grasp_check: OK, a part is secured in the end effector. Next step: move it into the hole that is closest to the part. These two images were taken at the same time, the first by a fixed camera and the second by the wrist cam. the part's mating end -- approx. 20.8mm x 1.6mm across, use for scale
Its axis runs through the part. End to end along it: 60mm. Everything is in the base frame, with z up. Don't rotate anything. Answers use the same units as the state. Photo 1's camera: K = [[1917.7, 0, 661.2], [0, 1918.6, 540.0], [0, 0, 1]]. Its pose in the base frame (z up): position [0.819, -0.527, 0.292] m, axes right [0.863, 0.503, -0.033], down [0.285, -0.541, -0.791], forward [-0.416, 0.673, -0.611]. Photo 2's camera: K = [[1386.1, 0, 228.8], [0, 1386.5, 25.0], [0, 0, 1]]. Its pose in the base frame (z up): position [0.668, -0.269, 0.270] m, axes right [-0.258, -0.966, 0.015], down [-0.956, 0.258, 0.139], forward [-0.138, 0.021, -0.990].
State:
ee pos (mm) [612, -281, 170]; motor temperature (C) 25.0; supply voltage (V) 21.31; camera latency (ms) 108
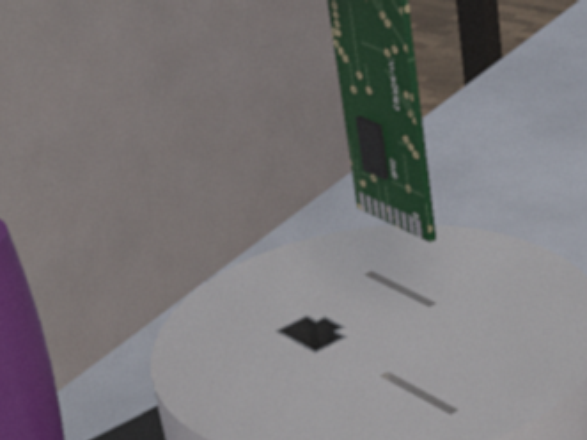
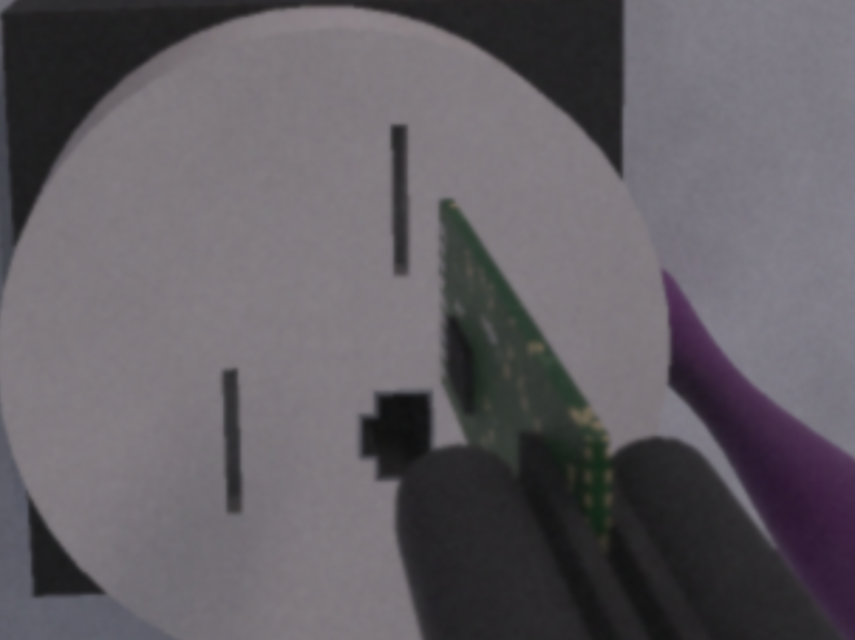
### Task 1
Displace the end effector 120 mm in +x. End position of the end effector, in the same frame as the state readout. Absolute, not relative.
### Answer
[732, -281, 170]
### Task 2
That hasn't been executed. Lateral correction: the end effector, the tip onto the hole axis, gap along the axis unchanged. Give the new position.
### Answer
[612, -281, 170]
